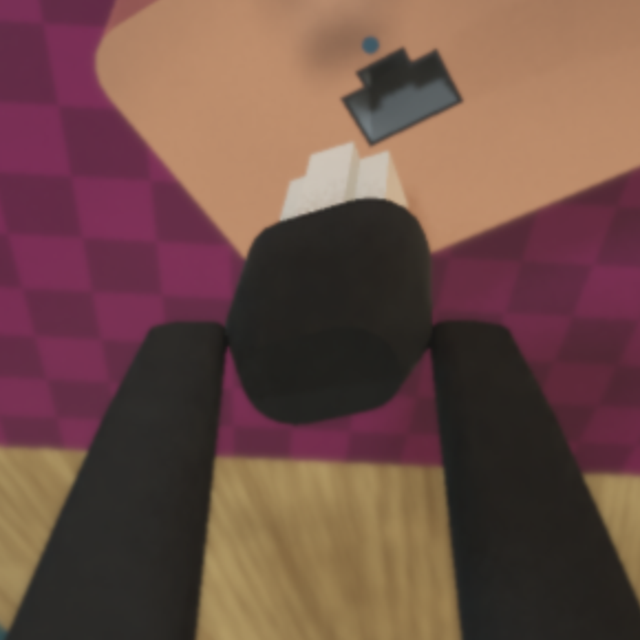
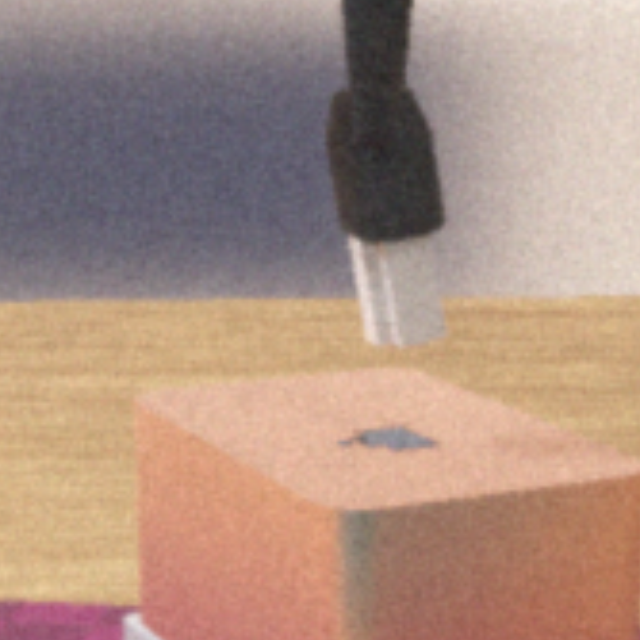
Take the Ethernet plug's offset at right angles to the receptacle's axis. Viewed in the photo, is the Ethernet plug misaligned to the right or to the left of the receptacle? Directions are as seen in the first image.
Left

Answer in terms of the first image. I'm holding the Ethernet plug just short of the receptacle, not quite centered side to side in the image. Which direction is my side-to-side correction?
Rightward.

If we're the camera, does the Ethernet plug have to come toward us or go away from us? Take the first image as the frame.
toward us

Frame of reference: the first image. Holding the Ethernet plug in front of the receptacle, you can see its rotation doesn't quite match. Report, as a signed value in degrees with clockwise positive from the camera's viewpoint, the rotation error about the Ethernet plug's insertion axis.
+9 degrees

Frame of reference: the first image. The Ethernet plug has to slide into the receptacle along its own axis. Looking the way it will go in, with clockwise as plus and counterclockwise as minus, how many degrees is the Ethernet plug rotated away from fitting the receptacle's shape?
+9°

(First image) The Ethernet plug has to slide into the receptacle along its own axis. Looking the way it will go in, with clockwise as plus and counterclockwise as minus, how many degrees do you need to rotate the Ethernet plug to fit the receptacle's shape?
-9°

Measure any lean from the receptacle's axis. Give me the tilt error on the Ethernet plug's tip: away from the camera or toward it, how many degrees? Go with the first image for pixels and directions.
Away from the camera, 10°

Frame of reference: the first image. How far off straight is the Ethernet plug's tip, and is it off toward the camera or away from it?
10°, away from the camera

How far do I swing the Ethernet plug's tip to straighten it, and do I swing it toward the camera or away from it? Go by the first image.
10°, toward the camera

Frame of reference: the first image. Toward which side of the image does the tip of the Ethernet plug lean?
Right

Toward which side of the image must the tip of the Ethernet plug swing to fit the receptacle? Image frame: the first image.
Left

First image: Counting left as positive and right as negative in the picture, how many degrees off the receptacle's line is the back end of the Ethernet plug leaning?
4°
